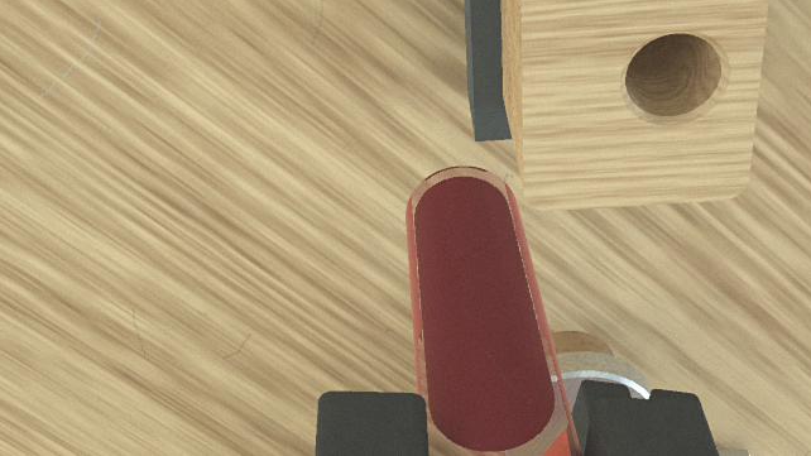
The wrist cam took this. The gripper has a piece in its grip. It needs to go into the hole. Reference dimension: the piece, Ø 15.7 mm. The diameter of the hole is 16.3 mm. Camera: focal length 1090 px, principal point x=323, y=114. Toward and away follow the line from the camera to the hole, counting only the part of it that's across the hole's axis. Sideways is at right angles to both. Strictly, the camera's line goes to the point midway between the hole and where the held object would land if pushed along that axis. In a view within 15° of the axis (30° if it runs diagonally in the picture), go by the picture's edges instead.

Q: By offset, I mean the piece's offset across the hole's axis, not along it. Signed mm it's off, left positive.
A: 37 mm
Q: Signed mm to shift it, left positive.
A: -37 mm
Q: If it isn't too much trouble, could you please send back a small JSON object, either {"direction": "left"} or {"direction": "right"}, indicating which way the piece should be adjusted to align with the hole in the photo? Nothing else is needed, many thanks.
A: {"direction": "right"}
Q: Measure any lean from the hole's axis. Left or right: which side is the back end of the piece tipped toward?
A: Right
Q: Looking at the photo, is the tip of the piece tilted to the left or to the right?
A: To the left.
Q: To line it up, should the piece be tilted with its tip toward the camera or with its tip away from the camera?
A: Tilt it 4.8° with its tip toward the camera.
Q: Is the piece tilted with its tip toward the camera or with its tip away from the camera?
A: It's tilted 4.8° with its tip away from the camera.
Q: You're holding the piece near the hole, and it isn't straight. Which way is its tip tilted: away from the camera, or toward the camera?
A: away
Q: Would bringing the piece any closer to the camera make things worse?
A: Yes
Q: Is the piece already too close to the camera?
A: Yes
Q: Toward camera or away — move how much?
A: 15 mm away from the camera.
